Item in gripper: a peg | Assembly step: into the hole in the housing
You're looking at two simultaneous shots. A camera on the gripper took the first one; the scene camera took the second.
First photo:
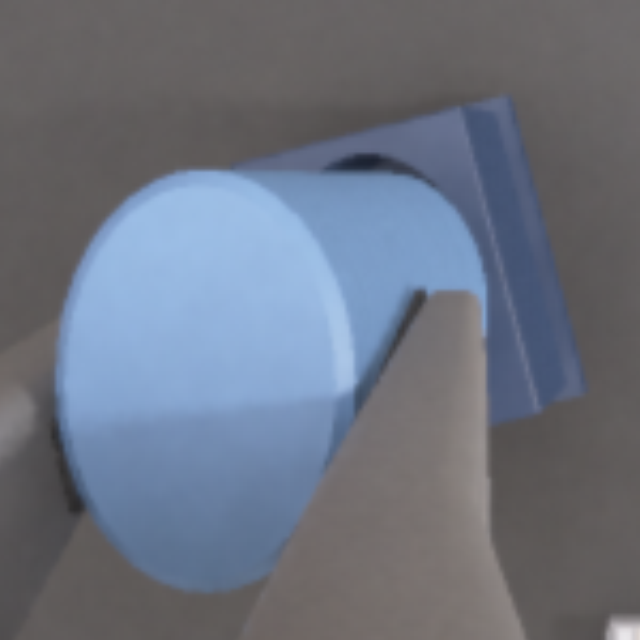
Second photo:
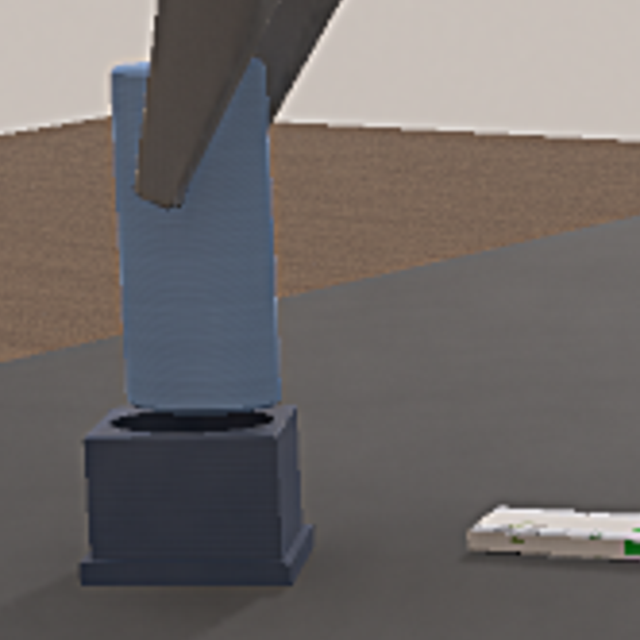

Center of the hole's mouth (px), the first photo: (384, 289)
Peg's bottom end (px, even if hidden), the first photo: (393, 309)
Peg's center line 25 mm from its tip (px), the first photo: (343, 328)
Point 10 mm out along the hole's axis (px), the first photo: (364, 296)
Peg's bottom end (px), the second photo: (203, 404)
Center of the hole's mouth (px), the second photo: (191, 420)
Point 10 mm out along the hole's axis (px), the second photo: (188, 373)
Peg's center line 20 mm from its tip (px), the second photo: (199, 309)
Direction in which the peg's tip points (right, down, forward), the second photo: [0.06, 0.99, 0.11]
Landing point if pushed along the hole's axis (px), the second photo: (204, 419)
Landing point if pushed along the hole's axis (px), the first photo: (399, 307)

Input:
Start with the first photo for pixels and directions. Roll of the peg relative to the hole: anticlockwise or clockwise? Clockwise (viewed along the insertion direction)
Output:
Clockwise

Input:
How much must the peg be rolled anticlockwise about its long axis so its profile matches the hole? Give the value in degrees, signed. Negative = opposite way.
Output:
14

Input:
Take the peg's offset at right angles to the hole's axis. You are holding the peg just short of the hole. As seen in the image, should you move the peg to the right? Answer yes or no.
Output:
No

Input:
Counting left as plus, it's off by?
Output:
-2 mm

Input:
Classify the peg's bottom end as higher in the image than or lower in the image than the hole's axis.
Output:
Lower

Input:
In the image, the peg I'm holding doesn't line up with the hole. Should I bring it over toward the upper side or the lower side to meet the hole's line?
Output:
upper

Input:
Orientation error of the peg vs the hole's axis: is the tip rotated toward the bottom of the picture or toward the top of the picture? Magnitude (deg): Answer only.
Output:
1° down

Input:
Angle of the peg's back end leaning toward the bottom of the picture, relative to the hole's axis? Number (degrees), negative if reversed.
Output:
-1

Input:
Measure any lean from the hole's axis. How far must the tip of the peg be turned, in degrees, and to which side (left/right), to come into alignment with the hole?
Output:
2 degrees, right

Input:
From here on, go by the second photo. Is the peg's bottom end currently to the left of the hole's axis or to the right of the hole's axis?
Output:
Right

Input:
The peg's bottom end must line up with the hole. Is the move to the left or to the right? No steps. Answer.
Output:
Left
